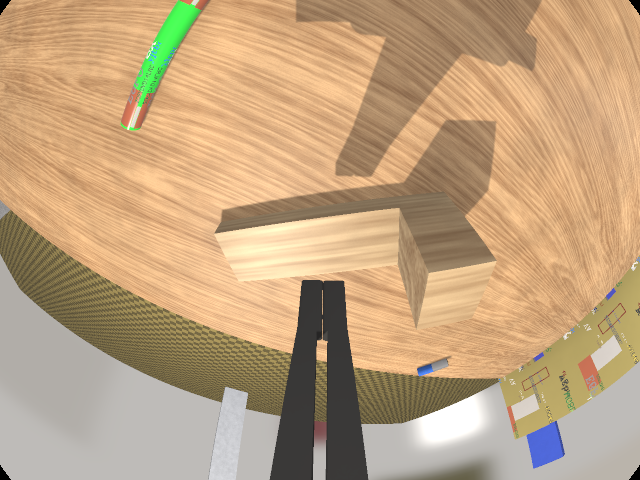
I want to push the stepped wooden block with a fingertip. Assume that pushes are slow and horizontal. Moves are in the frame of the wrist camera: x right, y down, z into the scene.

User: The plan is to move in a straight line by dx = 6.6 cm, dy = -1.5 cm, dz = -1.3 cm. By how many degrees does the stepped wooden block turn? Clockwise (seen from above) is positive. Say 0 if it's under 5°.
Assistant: 10

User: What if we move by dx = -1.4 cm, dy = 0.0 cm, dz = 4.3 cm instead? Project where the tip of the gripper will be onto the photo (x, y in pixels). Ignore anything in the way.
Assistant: [302, 274]

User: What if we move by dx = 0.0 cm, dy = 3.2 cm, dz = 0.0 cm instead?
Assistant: [322, 341]

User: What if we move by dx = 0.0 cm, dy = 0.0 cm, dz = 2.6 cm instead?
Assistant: [322, 278]

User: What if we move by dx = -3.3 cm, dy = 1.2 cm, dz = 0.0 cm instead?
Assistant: [262, 306]

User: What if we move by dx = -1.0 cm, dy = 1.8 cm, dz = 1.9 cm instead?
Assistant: [305, 307]

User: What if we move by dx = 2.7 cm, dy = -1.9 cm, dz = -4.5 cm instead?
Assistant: [401, 254]

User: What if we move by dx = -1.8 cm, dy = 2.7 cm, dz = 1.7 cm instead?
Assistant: [292, 323]

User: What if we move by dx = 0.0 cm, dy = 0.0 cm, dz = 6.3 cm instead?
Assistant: [322, 270]
